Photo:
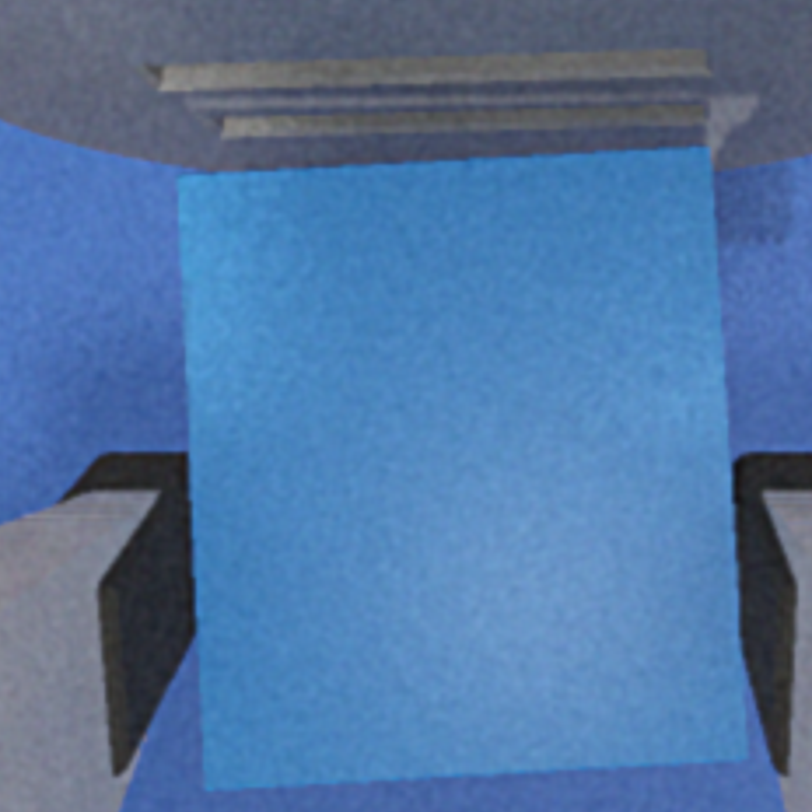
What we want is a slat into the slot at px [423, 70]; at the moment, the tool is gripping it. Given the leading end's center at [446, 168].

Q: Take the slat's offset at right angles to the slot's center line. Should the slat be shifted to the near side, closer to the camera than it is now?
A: Yes
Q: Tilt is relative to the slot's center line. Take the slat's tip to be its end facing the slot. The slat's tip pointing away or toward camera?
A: away
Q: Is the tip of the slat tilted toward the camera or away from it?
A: away
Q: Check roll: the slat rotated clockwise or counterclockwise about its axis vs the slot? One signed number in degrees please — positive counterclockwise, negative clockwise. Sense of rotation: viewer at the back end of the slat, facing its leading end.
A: -5
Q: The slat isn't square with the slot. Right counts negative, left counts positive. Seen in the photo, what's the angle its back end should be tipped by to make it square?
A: 3°
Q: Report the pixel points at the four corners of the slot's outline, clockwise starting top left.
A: [135, 67], [705, 50], [704, 73], [163, 89]
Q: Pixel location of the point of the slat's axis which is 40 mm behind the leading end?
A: [471, 650]
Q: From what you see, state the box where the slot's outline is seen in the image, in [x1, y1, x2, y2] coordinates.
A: [135, 50, 705, 89]
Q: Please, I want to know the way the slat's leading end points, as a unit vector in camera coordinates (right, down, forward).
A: [-0.06, -1.00, 0.05]
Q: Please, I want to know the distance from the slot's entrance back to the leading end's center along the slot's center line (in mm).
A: 6.0 mm
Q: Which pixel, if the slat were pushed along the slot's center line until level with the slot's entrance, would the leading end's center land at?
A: [445, 96]
